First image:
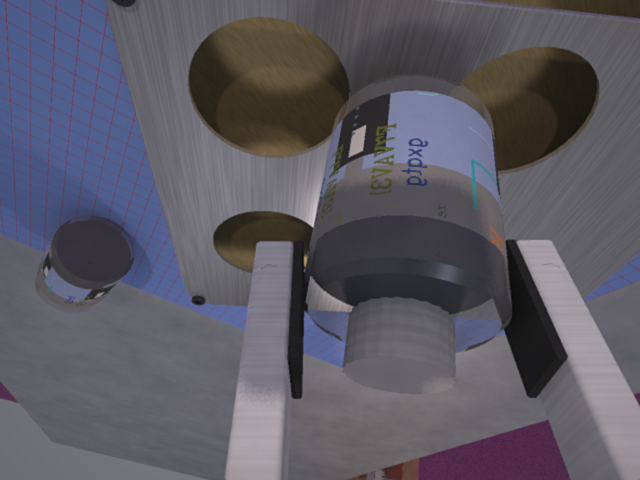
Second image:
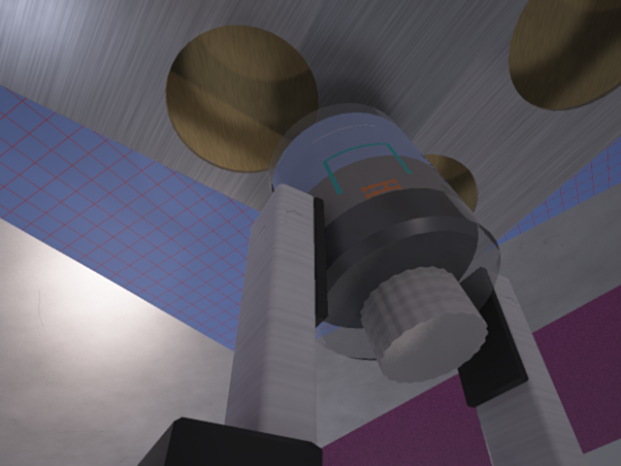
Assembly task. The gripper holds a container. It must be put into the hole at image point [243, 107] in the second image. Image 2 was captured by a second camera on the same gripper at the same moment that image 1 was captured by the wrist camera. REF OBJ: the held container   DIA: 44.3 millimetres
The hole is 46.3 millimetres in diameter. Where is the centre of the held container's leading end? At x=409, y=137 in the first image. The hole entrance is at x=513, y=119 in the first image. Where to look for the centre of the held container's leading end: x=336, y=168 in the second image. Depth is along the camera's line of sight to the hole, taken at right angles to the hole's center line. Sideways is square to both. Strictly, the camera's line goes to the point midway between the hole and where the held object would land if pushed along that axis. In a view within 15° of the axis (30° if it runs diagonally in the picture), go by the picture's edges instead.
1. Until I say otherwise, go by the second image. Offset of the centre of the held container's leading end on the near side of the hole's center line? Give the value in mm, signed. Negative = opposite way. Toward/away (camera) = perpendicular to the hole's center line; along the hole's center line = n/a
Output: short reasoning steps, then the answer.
The second image: leading end at x=336, y=168, hole at x=243, y=107
The first image: leading end at x=409, y=137, hole at x=513, y=119
Let g be the gap along the axis, d the offset away from the second image's camera, and s the offset to the right in the second image
s ≈ 26.9 mm
In the second image it looks 13.7 mm out along the axis: 0.38 g + 0.89 d - 0.24 s = 13.7
In the first image it looks -7.6 mm out along the axis: 0.68 g - 0.73 d - 0.03 s = -7.6
Solving: g = 9.8 mm, d = 18.5 mm
So: -18.5

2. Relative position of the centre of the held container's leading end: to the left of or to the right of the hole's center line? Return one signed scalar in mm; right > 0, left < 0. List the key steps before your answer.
Leading end at x=336, y=168, hole at x=243, y=107
Gap along the axis ≈ 9.8 mm
Pushed straight in, it lands at x=333, y=153
Its miss has a component of 84.3 px right
Scale that way ≈ 3.13 px/mm
Offset = 84.3 / 3.13 = 26.9 mm
So: 26.9

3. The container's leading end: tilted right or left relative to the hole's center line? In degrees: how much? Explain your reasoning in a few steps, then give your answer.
Leading end at x=336, y=168
50 mm back along its center line: x=397, y=280
If it were straight, that would be at x=365, y=280
The difference has a component of 32.8 px right
At about 4.41 px/mm, that's 32.8 / 4.41 = 7.4 mm
Its back end leans asin(7.4 / 50) = 9° that way, so its leading end points left
So: Left, 9°

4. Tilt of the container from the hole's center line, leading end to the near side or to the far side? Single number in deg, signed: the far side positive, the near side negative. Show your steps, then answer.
Leading end at x=336, y=168
50 mm back along its center line: x=397, y=280
If it were straight, that would be at x=365, y=280
The difference has a component of 5.1 px to the far side
At about 3.13 px/mm, that's 5.1 / 3.13 = 1.6 mm
Its back end leans asin(1.6 / 50) = 2° that way, so its leading end points to the near side
So: -2
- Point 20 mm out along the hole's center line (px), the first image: x=532, y=166
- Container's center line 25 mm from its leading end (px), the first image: x=406, y=205
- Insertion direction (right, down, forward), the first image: [0.01, -0.80, 0.60]
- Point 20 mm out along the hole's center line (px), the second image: x=240, y=136
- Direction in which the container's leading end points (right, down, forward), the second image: [-0.23, -0.63, 0.75]
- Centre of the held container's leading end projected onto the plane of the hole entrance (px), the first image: x=406, y=116

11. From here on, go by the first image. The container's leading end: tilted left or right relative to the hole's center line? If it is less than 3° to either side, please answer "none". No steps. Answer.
Right

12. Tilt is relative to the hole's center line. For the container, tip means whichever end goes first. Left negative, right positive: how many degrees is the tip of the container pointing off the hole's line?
9°

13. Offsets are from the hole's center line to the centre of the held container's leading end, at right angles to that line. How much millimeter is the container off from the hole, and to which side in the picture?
28.6 mm to the left
